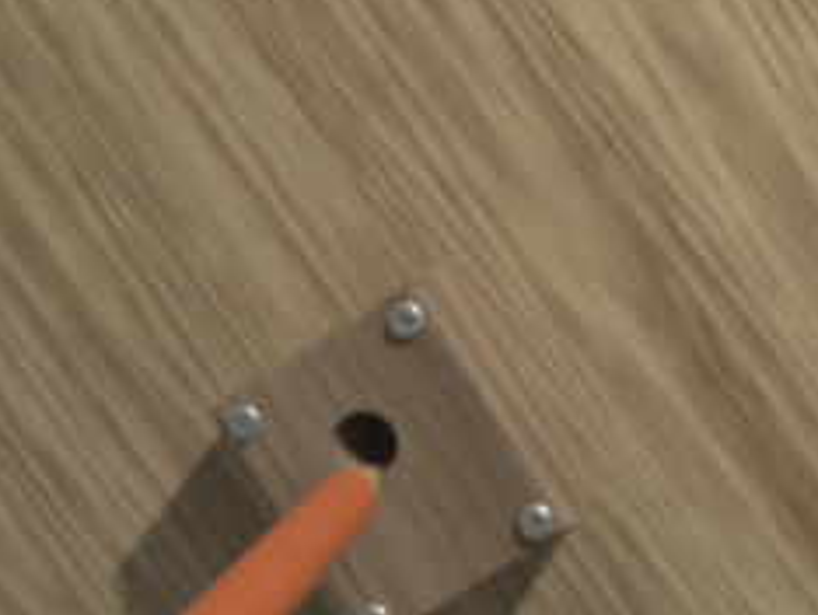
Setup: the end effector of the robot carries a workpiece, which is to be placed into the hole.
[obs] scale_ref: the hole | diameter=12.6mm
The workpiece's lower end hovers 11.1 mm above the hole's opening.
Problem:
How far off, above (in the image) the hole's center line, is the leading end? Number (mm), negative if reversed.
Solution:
-0.7

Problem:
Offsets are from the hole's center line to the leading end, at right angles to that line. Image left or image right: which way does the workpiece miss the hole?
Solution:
Image right

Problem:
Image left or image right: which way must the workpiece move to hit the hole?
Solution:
Image left
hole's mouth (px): (364, 444)
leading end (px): (378, 467)
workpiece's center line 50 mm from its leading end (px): (269, 583)
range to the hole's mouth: 25.8 cm
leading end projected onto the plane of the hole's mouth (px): (396, 448)
